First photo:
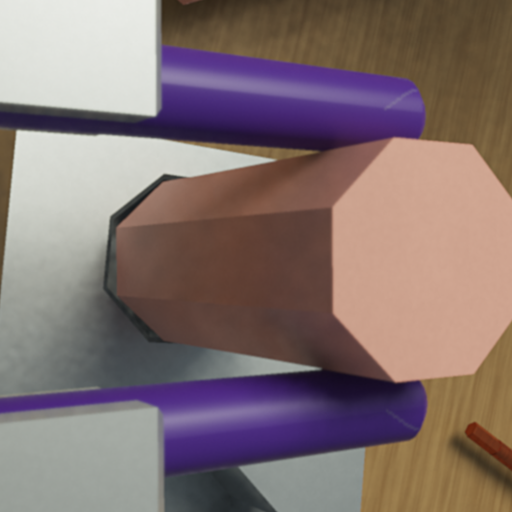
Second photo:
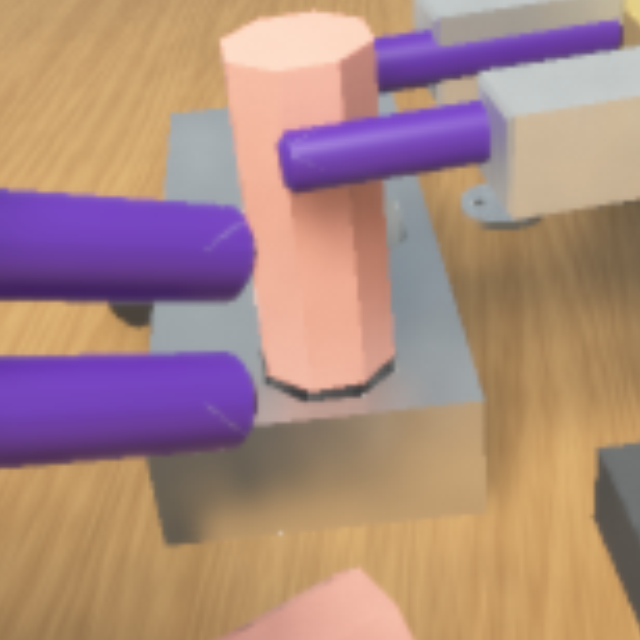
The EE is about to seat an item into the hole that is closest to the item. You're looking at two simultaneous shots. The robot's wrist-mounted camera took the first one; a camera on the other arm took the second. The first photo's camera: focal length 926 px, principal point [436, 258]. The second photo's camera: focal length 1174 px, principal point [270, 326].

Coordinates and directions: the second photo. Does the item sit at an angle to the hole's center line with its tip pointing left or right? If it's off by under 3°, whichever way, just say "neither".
neither
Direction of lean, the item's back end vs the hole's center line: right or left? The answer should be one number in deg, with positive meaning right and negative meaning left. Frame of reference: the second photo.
0
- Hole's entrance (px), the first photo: [190, 260]
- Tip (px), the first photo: [194, 261]
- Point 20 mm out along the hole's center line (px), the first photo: [237, 260]
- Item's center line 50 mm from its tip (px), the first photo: [339, 260]
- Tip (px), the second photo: [327, 350]
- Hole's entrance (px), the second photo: [328, 358]
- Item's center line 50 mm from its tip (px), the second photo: [306, 144]
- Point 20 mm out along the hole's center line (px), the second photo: [320, 282]
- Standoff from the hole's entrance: 2.1 mm
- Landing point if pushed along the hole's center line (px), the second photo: [328, 358]
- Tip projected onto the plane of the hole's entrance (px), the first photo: [190, 261]
